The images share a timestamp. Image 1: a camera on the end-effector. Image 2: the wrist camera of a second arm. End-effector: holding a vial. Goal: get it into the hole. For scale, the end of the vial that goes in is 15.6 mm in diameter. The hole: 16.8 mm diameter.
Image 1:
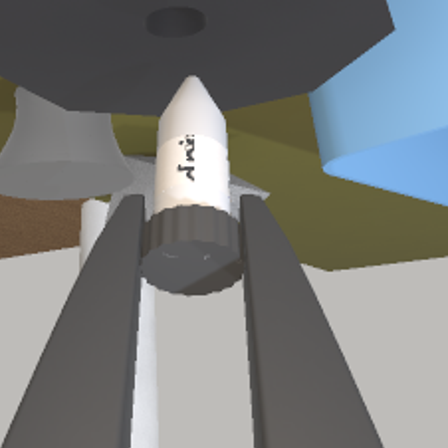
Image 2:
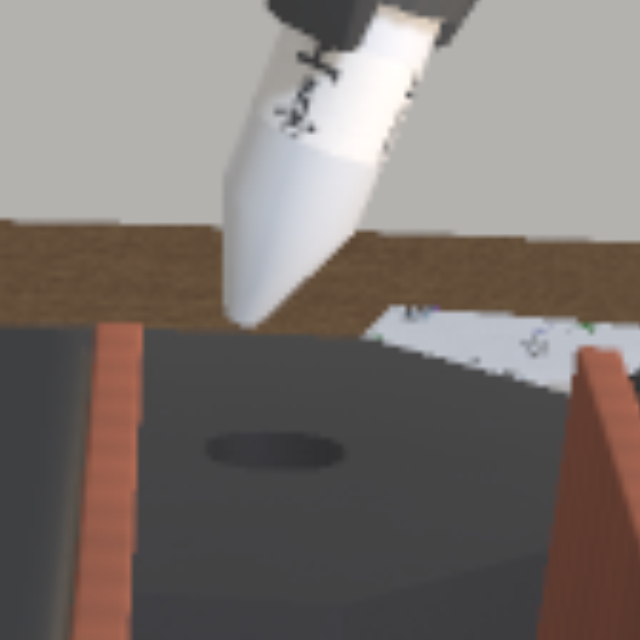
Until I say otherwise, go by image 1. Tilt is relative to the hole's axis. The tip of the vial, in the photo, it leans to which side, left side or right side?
right
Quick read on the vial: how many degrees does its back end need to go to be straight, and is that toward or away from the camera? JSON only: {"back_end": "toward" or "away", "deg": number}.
{"back_end": "away", "deg": 21}
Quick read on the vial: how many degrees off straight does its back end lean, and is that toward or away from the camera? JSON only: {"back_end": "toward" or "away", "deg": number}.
{"back_end": "toward", "deg": 21}
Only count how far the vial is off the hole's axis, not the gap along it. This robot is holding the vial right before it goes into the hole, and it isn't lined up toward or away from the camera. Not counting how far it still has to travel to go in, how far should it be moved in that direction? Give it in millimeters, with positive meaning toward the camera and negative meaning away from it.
+3.1 mm
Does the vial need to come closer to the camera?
Yes.
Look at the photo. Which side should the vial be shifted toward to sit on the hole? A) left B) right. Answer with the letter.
A
